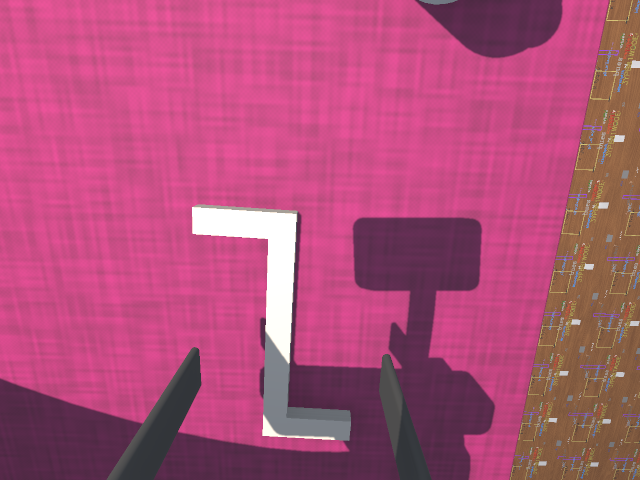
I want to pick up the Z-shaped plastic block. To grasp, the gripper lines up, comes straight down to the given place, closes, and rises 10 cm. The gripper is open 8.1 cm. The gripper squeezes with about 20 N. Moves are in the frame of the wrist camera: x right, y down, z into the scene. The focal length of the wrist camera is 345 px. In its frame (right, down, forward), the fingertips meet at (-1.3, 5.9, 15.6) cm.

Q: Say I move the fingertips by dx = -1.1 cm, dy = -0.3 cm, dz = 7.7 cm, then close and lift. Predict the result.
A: It's held firmly, and lifts cleanly.

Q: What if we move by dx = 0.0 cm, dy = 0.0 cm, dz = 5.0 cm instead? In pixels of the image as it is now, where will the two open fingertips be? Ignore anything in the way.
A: (230, 335) and (365, 340)

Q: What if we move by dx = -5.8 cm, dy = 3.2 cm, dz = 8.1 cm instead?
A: (158, 369) and (276, 373)
